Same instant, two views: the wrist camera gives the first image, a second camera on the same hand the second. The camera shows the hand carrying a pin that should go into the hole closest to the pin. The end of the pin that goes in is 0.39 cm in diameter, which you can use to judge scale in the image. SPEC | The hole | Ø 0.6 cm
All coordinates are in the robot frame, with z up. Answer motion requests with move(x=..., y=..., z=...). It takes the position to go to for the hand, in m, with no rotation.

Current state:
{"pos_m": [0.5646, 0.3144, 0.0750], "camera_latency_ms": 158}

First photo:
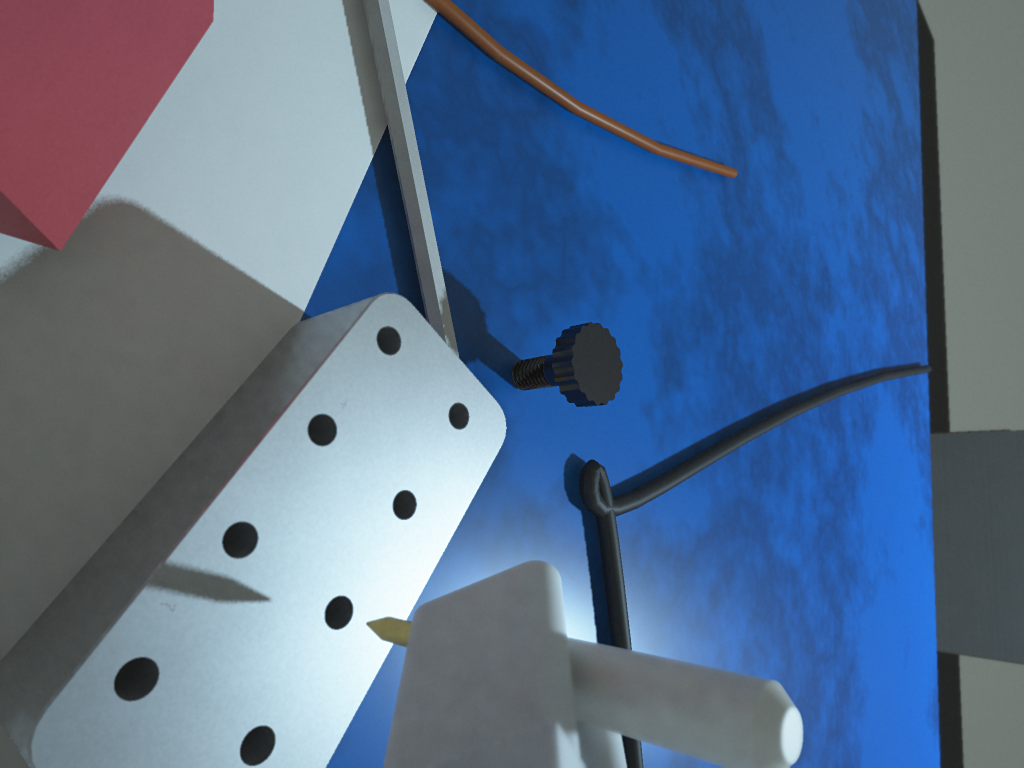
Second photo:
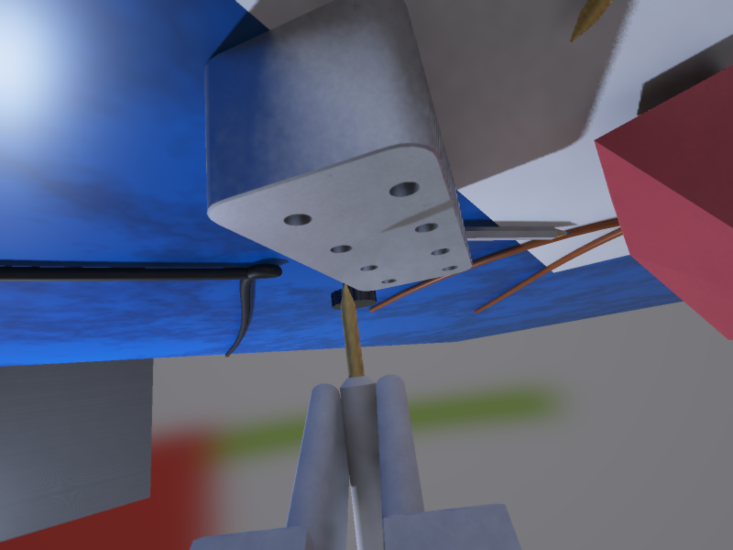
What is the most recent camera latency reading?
158 ms
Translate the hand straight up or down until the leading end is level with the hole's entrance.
move(x=0.5646, y=0.3144, z=0.0651)
